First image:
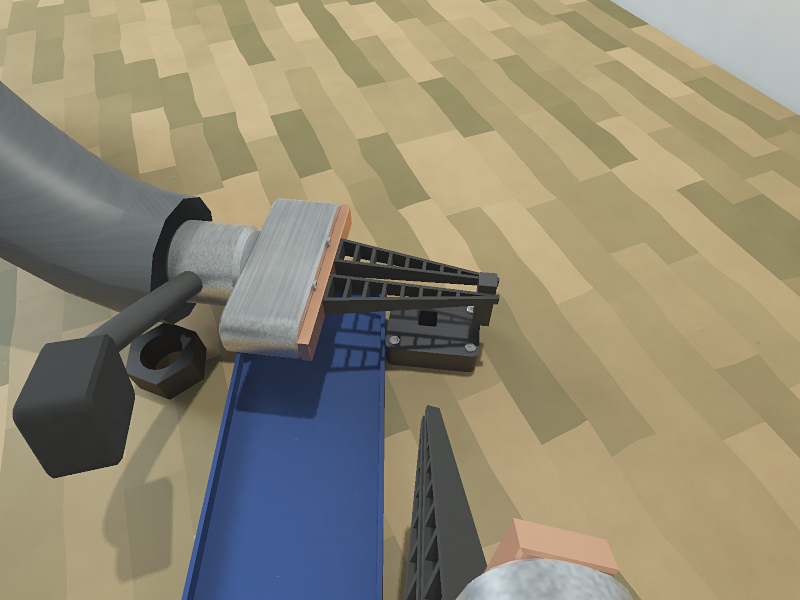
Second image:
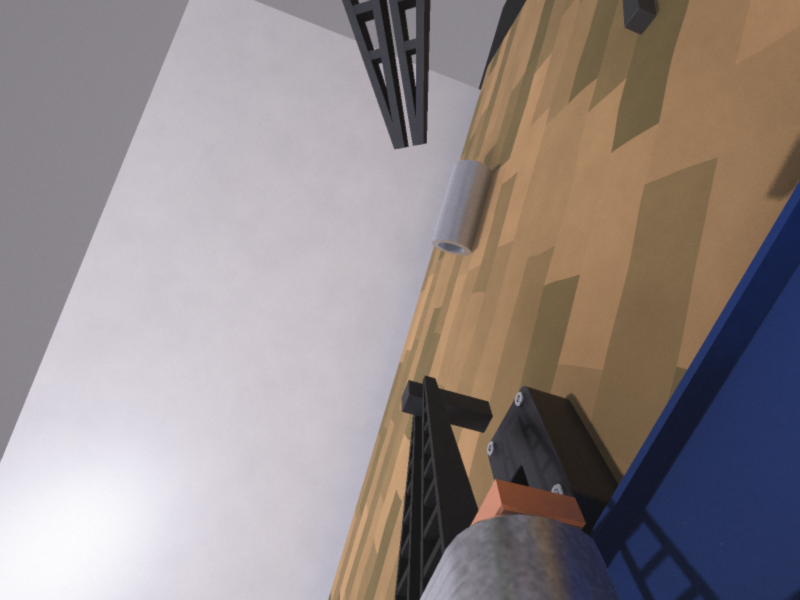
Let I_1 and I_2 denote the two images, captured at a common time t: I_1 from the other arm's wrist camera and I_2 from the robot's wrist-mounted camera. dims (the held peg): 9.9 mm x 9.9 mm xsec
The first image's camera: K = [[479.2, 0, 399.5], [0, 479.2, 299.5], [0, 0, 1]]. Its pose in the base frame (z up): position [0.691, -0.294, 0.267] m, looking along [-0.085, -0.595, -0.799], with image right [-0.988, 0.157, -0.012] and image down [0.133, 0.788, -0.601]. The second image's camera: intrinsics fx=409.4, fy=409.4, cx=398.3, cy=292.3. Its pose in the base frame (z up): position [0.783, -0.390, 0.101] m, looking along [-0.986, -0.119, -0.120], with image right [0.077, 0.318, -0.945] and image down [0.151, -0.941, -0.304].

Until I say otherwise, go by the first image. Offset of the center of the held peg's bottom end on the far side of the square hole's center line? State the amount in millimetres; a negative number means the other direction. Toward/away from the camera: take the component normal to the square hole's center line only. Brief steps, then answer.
The first image: tip at (480, 319), square hole at (427, 318)
The second image: tip at (486, 417), square hole at (518, 486)
Let g be the gap along the axis, d the offset away from the first image's camera, and s the offset to the right in the first image
s ≈ 32.2 mm
In the first image it looks 1.4 mm out along the axis: 0.57 g + 0.82 d - 0.08 s = 1.4
In the second image it looks 16.7 mm out along the axis: 0.88 g + 0.35 d + 0.32 s = 16.7
Solving: g = 7.4 mm, d = -0.3 mm
Answer: -0.3
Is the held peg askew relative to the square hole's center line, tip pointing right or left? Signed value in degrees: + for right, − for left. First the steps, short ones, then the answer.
Tip at (480, 319)
30 mm back along its center line: (486, 287)
If it were straight, that would be at (487, 288)
The difference has a component of 0.7 px left
At about 1.82 px/mm, that's 0.7 / 1.82 = 0.4 mm
Its back end leans asin(0.4 / 30) = 1° that way, so its tip points right
Answer: 1
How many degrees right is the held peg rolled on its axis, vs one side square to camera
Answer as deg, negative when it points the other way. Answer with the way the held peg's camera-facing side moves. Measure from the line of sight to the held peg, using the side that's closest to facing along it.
7
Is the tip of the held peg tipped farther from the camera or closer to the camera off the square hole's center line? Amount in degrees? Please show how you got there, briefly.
Tip at (480, 319)
30 mm back along its center line: (486, 287)
If it were straight, that would be at (487, 288)
The difference has a component of 0.9 px farther from the camera
At about 1.39 px/mm, that's 0.9 / 1.39 = 0.6 mm
Its back end leans asin(0.6 / 30) = 1° that way, so its tip points closer to the camera
Answer: 1° closer
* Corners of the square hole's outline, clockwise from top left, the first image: (419, 310), (437, 311), (436, 326), (418, 324)
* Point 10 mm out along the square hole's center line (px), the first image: (428, 308)
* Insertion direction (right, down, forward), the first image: [0.01, 0.60, 0.80]
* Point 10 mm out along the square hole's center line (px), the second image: (493, 480)
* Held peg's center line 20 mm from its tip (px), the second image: (443, 405)
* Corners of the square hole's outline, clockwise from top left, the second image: (521, 463), (529, 489), (515, 510), (508, 484)
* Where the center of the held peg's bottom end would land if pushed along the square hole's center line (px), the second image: (502, 421)
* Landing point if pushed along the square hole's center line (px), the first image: (479, 326)
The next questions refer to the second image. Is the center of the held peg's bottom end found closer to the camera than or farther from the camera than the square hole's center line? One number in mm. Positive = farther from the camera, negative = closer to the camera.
23.2
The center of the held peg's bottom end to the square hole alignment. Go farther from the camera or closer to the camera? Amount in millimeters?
23.2 mm closer
